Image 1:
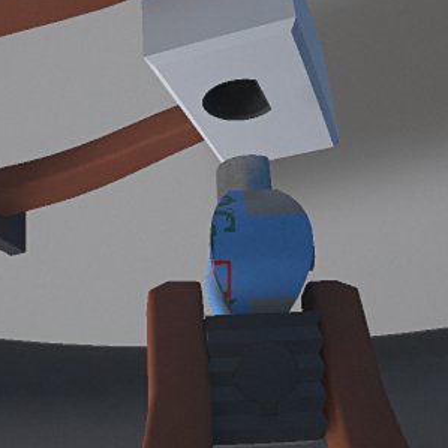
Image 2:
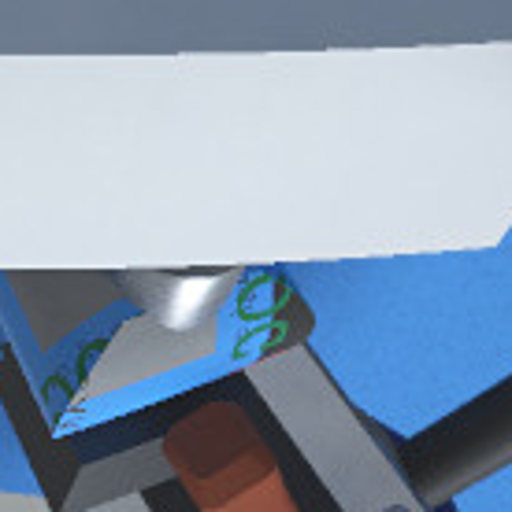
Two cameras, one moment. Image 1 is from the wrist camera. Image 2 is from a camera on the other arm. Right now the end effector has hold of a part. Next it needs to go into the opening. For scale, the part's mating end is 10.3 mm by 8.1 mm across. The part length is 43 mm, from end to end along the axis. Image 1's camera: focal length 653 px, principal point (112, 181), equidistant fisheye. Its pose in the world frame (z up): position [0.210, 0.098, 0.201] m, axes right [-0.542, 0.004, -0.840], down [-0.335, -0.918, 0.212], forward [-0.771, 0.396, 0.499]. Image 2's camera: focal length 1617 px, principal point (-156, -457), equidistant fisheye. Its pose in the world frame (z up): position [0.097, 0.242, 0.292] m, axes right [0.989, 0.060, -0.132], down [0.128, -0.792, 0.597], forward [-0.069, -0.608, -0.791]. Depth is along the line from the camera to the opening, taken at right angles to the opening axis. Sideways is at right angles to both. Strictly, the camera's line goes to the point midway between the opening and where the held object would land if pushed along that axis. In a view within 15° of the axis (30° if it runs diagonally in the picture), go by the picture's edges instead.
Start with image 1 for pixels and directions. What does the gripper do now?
Turn the part 20° counterclockwise, as seen from its back end. Then push it straight in.
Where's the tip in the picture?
(247, 168)
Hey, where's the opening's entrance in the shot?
(240, 100)
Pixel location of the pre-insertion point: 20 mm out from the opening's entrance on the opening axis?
(251, 210)
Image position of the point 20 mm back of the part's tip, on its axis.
(256, 291)
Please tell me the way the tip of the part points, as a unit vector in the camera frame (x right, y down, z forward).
[0.01, -0.91, 0.42]
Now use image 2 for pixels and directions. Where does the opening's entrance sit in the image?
(225, 131)
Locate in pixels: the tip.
(190, 219)
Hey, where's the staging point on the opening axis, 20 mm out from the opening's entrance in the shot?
(171, 262)
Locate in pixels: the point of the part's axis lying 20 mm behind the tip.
(141, 332)
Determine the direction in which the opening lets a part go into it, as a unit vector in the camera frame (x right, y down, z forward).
[0.02, -0.78, -0.62]
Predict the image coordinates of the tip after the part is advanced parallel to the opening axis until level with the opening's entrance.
(226, 130)
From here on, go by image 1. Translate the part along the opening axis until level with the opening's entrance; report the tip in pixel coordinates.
(240, 100)
